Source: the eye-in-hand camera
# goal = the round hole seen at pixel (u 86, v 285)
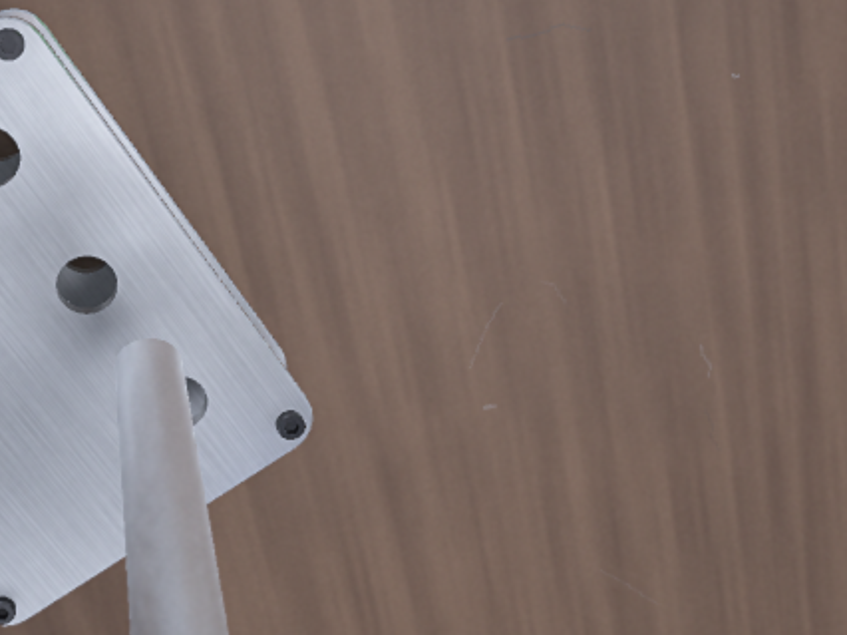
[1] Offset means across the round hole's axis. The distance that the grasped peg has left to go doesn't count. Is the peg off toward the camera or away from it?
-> away
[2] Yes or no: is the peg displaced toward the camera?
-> No
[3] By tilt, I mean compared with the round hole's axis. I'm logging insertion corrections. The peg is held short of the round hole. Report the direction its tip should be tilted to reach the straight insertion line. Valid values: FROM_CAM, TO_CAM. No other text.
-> FROM_CAM
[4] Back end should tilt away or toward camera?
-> toward
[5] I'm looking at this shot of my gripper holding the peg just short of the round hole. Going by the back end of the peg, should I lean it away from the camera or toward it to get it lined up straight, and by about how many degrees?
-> Toward the camera, 12°
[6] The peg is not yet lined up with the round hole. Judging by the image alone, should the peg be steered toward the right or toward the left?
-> Toward the left
